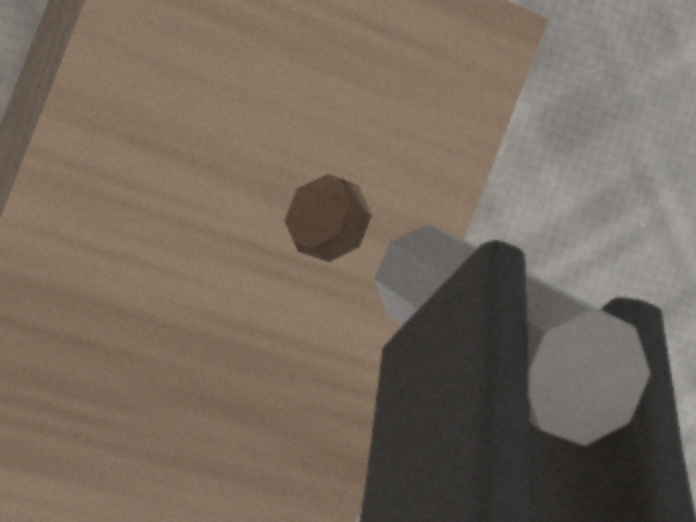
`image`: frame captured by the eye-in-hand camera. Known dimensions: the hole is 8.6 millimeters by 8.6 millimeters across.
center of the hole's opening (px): (328, 218)
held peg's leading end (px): (425, 277)
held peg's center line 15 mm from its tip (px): (497, 321)
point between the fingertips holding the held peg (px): (520, 319)
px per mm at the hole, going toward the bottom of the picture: 9.5
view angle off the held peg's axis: 22.4°
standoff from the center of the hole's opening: 43 mm
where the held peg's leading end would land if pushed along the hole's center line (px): (291, 193)

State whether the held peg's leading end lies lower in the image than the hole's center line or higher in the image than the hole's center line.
higher
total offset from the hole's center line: 5 mm
